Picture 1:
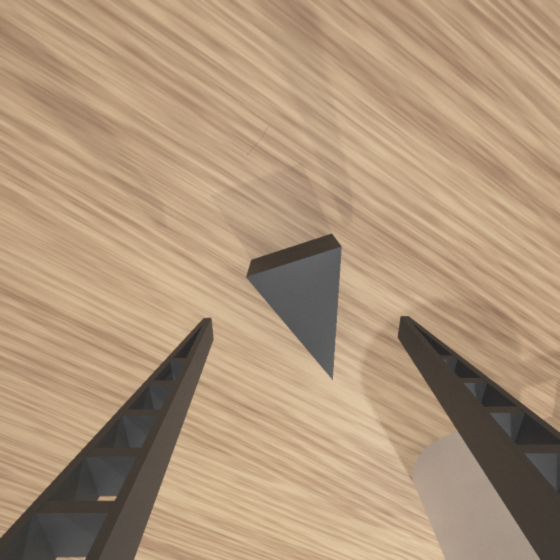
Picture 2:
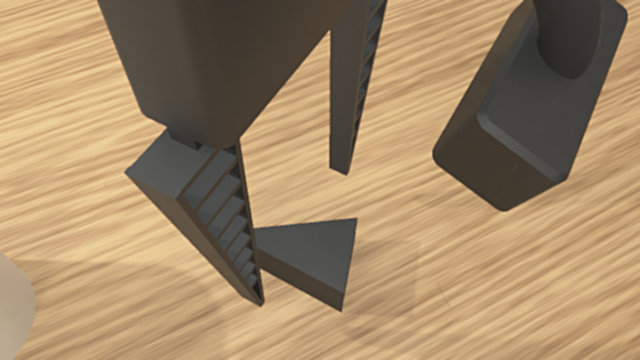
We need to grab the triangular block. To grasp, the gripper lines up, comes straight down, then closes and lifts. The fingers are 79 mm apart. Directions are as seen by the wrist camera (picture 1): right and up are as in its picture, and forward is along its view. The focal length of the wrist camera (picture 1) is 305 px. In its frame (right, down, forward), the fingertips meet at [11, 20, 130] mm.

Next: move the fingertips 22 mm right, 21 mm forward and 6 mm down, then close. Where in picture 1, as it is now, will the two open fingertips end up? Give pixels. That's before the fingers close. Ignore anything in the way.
[267, 334] and [427, 332]

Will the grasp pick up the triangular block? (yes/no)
yes
